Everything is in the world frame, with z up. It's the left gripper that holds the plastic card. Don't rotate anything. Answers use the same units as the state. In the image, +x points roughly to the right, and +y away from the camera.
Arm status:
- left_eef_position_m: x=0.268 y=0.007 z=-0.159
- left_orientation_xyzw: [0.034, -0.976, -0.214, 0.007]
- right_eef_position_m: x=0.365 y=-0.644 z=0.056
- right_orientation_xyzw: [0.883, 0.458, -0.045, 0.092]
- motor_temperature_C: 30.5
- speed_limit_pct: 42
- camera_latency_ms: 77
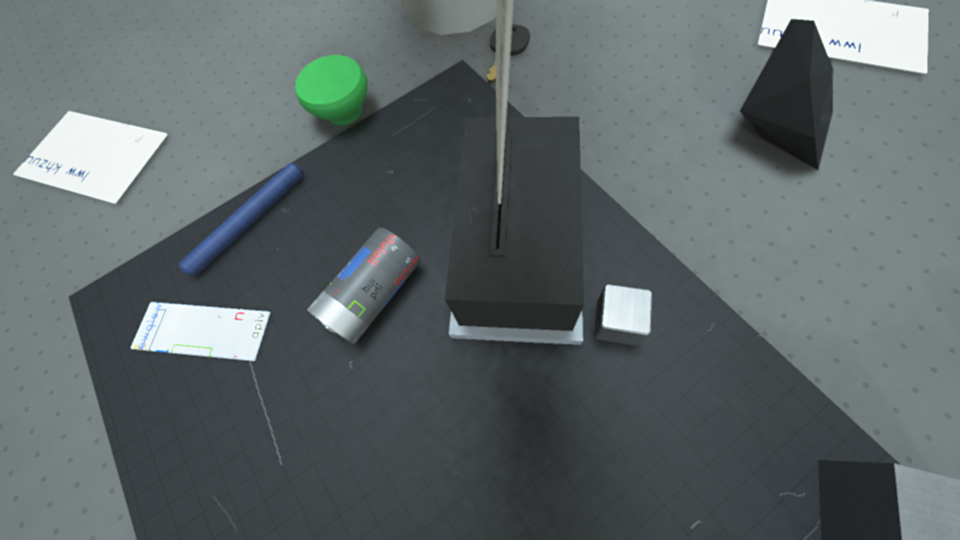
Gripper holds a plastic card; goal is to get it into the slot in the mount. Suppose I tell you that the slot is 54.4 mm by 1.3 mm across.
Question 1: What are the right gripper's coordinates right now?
x=0.365 y=-0.644 z=0.056
